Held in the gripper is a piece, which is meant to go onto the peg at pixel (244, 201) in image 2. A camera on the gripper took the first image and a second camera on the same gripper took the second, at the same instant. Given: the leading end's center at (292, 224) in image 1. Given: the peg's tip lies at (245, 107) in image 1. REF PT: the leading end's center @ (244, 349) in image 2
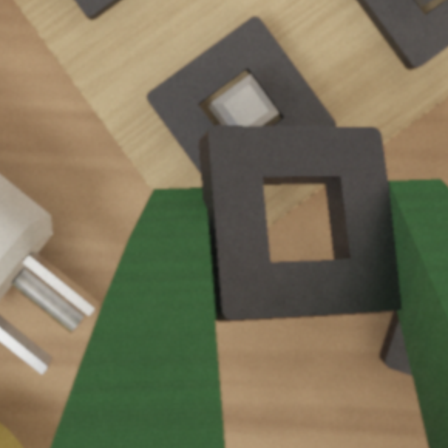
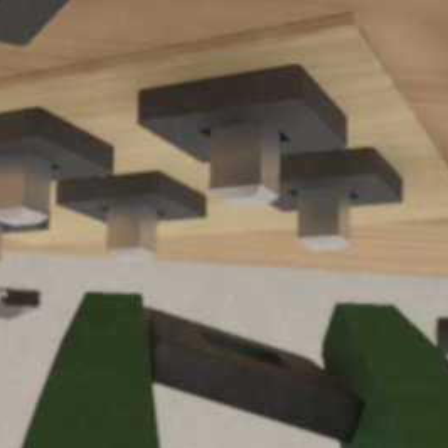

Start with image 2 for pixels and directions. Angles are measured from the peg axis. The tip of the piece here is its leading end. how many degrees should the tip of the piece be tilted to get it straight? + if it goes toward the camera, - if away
-11°

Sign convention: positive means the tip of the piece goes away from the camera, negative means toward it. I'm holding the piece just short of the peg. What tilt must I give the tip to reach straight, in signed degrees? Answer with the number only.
11

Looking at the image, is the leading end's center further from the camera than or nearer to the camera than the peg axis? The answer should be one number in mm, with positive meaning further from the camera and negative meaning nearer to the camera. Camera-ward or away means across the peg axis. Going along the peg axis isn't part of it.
-19

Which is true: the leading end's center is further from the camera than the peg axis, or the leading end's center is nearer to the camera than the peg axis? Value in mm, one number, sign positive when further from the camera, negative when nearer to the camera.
-19

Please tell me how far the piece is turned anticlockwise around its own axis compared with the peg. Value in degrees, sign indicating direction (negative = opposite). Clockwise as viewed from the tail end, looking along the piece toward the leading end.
-34

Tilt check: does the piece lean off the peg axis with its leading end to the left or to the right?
right

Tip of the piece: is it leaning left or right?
Right.

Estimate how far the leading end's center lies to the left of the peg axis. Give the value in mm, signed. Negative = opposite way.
0

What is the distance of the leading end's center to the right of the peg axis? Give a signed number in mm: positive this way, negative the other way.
0

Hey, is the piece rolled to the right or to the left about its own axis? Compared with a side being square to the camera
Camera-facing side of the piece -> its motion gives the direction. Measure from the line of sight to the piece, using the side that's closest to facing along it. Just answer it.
right
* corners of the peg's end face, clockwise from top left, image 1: (223, 103), (249, 84), (268, 110), (242, 130)
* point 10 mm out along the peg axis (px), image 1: (251, 103)
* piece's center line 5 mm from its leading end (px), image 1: (305, 218)
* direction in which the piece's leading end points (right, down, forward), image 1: [-0.24, 0.26, 0.94]
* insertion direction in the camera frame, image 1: [0.01, 0.00, 1.00]
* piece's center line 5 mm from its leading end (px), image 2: (232, 384)
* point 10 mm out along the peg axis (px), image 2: (243, 264)
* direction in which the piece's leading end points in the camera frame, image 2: [0.31, -0.95, -0.09]
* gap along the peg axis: 24 mm
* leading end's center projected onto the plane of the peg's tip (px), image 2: (246, 170)
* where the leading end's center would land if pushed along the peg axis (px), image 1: (272, 212)
